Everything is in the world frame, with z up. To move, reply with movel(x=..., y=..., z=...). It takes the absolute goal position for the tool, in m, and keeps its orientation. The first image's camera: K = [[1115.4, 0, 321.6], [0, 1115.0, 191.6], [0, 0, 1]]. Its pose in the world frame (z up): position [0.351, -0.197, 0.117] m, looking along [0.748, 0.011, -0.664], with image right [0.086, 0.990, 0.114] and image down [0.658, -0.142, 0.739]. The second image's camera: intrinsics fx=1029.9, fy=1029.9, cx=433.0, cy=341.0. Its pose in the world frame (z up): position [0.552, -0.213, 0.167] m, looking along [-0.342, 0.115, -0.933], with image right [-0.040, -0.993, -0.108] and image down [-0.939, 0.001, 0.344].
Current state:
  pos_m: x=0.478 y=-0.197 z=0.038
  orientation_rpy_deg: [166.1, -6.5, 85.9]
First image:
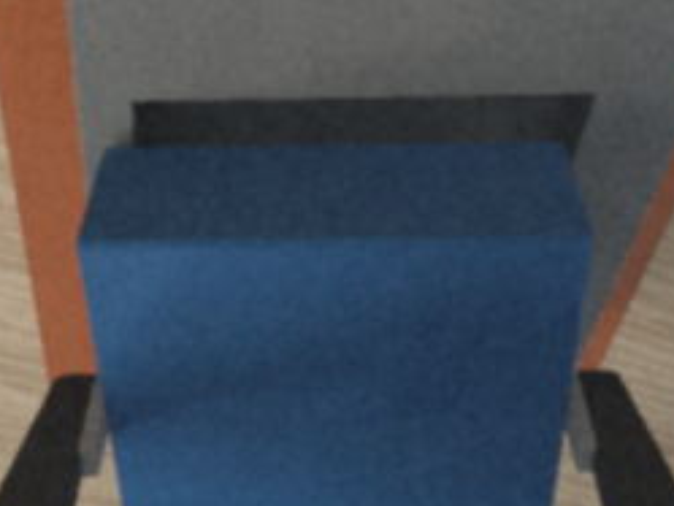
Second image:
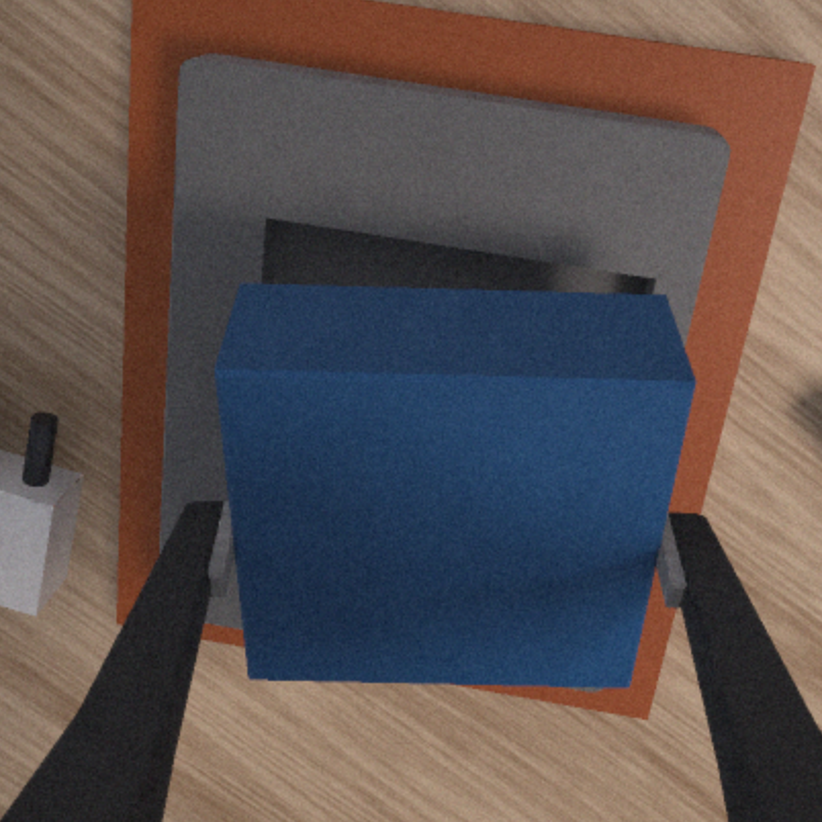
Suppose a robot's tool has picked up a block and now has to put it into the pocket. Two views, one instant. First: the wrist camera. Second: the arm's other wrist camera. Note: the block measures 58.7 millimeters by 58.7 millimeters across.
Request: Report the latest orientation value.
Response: [166.1, -6.5, 85.9]
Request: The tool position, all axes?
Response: x=0.478 y=-0.197 z=0.038
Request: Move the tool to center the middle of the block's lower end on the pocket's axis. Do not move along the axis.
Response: movel(x=0.477, y=-0.194, z=0.038)
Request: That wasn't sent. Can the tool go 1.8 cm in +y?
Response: movel(x=0.478, y=-0.179, z=0.038)
